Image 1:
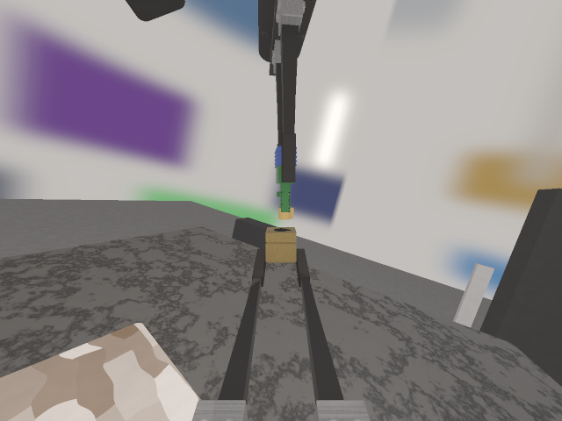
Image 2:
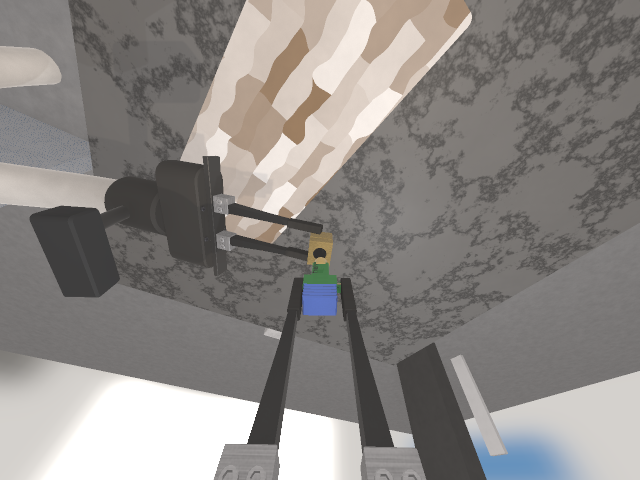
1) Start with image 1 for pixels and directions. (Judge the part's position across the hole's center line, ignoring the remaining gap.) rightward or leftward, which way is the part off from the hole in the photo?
rightward

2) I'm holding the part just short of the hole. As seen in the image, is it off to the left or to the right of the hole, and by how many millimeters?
To the right, 3 mm

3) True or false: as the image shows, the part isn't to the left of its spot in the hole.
True

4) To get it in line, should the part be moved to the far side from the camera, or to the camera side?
To the camera side, 1 mm.
